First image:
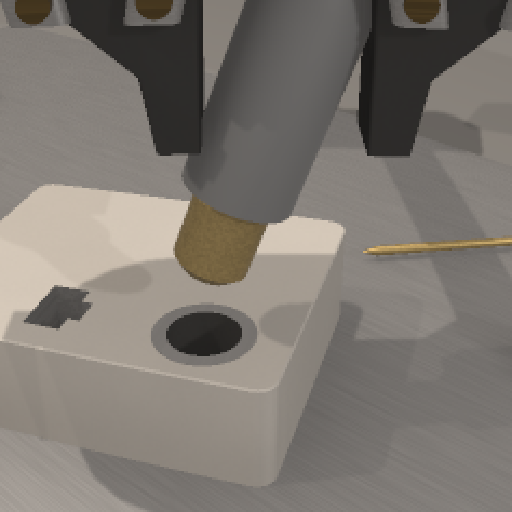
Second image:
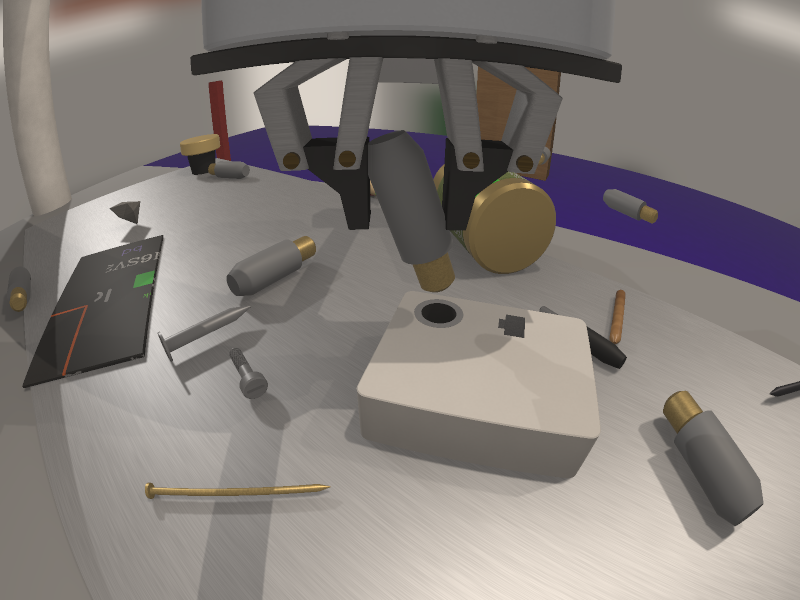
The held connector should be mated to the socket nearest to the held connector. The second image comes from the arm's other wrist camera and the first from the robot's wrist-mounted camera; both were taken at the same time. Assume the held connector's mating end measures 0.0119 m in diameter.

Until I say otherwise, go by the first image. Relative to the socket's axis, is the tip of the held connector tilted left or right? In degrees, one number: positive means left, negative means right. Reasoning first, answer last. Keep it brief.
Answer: Tip at (206, 269)
30 mm back along its center line: (276, 93)
If it were straight, that would be at (202, 82)
The difference has a component of 74.0 px right
At about 7.28 px/mm, that's 74.0 / 7.28 = 10.2 mm
Its rear end leans asin(10.2 / 30) = 20° that way, so its tip points left
=> 20

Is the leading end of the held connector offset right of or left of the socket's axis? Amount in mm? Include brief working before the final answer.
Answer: Tip at (206, 269), socket at (204, 333)
Gap along the axis ≈ 11.7 mm
Pushed straight in, it lands at (208, 331)
Its miss has a component of 4.7 px right
Scale that way ≈ 6.24 px/mm
Offset = 4.7 / 6.24 = 0.8 mm
=> right, 0.8 mm
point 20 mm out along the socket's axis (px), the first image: (200, 222)
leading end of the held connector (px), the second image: (439, 284)
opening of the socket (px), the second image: (438, 312)
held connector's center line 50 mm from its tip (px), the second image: (387, 140)
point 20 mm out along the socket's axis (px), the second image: (442, 261)
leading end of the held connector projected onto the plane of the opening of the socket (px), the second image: (436, 313)

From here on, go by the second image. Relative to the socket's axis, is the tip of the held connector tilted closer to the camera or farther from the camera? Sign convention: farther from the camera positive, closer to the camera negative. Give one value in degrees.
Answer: 4

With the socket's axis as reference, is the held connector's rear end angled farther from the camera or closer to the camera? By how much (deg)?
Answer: closer, 4°
